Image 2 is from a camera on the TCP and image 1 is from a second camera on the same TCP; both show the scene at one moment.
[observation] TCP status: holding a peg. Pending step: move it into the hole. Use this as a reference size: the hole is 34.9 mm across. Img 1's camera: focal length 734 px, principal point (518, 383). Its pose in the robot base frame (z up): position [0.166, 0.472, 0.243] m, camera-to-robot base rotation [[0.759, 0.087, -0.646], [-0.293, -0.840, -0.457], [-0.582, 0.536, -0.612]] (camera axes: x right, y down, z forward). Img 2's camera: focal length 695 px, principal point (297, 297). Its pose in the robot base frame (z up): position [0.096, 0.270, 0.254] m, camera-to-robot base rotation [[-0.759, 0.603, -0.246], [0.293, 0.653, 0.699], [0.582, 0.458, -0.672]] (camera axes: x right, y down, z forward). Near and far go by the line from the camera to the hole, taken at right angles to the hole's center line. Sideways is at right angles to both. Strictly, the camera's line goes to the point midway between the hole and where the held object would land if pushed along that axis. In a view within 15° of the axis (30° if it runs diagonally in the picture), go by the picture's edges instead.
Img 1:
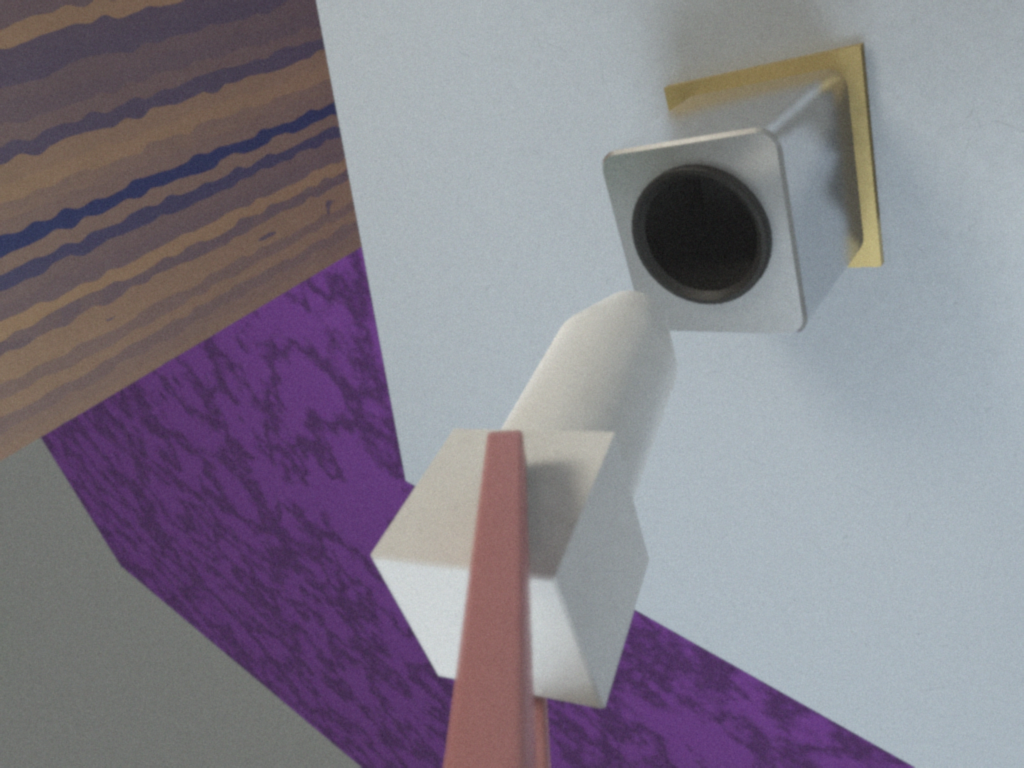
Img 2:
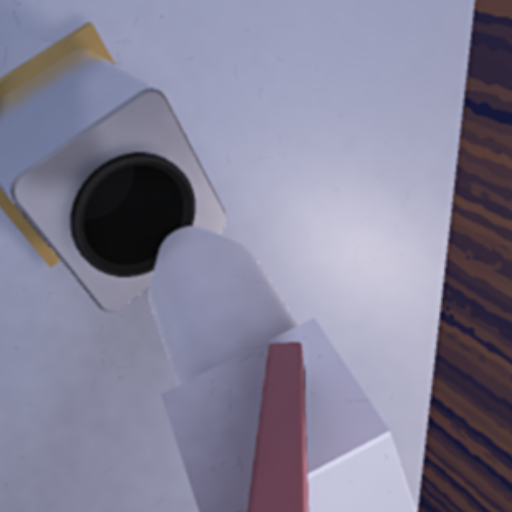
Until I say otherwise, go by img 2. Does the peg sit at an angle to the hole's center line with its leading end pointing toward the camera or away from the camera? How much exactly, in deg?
7° away

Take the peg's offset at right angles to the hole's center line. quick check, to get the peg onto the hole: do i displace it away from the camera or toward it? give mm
away from the camera, 5.1 mm

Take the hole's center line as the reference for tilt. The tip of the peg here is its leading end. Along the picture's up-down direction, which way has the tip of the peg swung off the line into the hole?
Upward

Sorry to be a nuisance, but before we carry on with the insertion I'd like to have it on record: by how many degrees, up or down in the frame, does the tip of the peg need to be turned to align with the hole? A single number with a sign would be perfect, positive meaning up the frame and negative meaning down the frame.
-13°
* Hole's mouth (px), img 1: (695, 240)
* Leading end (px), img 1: (632, 320)
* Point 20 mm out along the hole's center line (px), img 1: (663, 270)
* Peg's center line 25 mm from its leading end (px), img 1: (606, 377)
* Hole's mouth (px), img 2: (138, 218)
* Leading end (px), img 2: (190, 254)
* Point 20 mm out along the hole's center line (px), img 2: (166, 244)
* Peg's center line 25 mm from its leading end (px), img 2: (214, 304)
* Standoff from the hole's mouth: 38.1 mm
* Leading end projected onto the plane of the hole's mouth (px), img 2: (132, 204)
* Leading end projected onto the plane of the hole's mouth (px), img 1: (696, 257)

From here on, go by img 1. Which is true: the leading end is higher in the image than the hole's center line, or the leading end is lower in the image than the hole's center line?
Lower

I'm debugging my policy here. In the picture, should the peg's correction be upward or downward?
Upward
